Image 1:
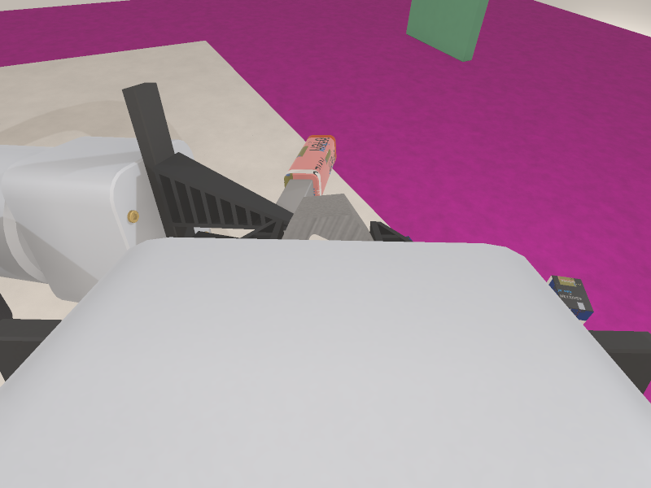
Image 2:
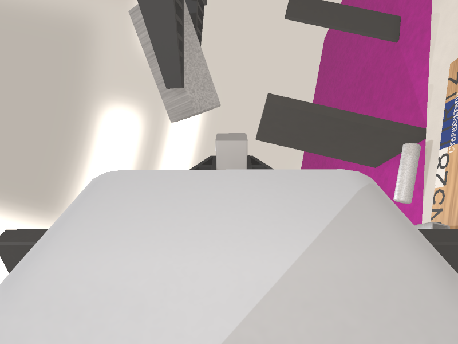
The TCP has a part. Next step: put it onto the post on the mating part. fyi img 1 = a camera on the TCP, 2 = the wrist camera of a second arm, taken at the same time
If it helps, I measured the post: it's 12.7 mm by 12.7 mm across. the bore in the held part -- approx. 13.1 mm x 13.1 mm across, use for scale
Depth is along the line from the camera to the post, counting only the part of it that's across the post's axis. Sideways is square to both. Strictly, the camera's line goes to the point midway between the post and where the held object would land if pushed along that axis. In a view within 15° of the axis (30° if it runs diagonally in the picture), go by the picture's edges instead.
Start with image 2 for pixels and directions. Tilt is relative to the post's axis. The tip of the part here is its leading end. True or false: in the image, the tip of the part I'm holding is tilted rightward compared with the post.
True

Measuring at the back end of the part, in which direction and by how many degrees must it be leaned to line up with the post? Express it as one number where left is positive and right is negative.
-18°

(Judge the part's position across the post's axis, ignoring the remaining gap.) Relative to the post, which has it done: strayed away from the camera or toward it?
away

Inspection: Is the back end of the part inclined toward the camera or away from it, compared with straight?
The back end is inclined 11° away from the camera.

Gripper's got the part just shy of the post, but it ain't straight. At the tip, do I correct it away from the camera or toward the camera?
Away

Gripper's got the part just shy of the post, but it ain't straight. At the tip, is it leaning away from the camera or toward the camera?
Toward

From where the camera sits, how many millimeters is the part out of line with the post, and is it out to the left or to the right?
15.0 mm, to the left

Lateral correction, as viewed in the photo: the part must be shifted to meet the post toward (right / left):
Right

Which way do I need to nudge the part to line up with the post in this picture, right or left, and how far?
Right, 15.0 mm
